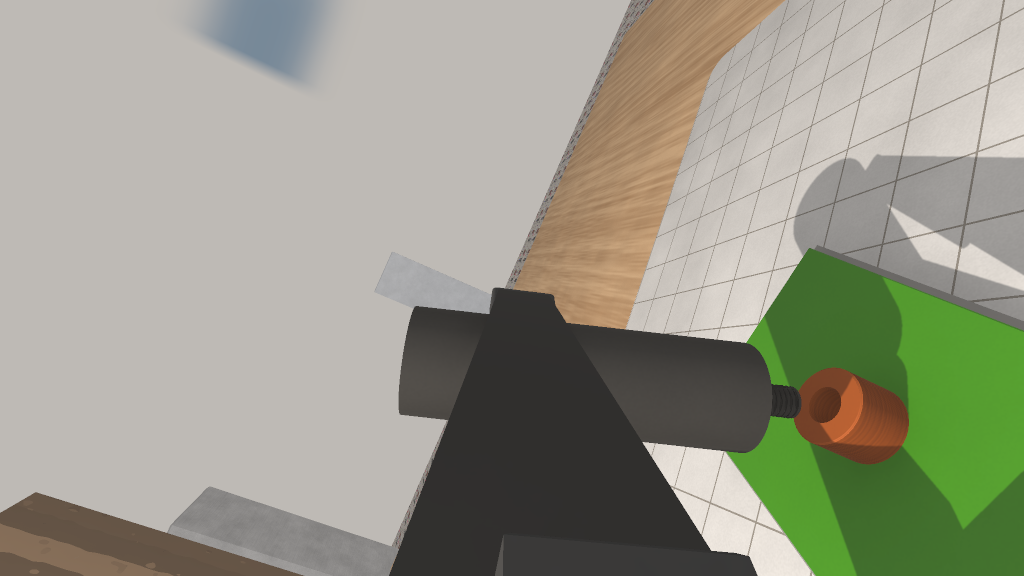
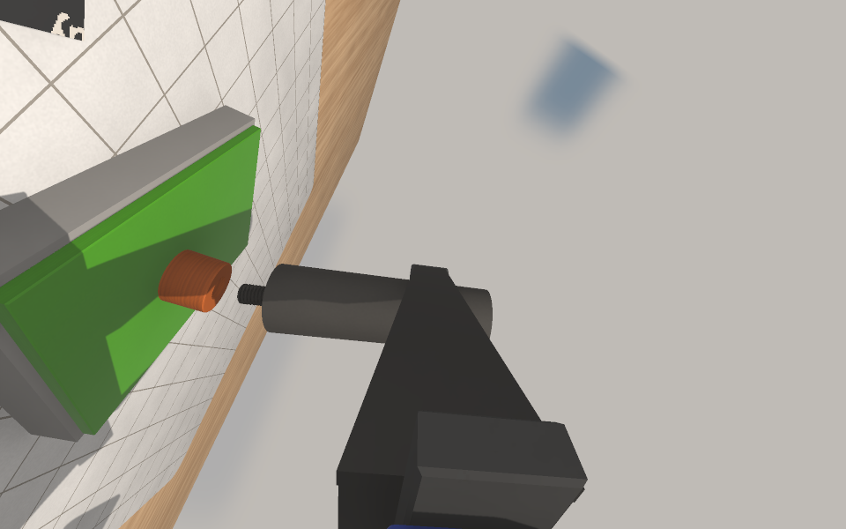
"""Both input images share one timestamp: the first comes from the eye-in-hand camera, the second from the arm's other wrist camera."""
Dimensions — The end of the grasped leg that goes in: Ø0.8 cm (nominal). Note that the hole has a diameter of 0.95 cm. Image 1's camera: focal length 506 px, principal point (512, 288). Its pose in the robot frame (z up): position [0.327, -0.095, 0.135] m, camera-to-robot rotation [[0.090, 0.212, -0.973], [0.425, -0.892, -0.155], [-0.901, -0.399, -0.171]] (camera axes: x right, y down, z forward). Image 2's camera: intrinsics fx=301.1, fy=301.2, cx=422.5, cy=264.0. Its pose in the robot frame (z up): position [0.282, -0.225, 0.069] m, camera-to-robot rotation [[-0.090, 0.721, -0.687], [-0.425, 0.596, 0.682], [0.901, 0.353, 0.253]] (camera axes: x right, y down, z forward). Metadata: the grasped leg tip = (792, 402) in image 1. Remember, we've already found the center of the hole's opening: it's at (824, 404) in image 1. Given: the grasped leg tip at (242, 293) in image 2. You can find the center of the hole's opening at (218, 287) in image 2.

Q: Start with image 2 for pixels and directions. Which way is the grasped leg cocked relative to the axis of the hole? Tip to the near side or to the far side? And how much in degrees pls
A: far side, 14°
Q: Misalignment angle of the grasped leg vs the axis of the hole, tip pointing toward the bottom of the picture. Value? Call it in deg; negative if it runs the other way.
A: 11
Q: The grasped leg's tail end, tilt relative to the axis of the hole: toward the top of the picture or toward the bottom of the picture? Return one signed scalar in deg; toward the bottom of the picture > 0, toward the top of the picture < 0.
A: -11
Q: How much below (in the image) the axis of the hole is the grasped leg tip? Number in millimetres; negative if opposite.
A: -0.6
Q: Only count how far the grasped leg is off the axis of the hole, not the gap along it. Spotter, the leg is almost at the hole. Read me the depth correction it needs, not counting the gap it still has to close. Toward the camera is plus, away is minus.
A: -2.8 mm
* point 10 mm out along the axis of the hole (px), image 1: (792, 390)
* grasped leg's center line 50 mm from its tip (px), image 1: (594, 380)
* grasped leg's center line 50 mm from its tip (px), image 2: (372, 308)
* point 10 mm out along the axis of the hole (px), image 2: (245, 296)
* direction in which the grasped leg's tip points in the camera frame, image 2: [-0.99, -0.12, -0.07]
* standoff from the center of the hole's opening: 9.1 mm
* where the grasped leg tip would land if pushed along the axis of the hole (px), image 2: (217, 285)
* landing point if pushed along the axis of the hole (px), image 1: (821, 415)
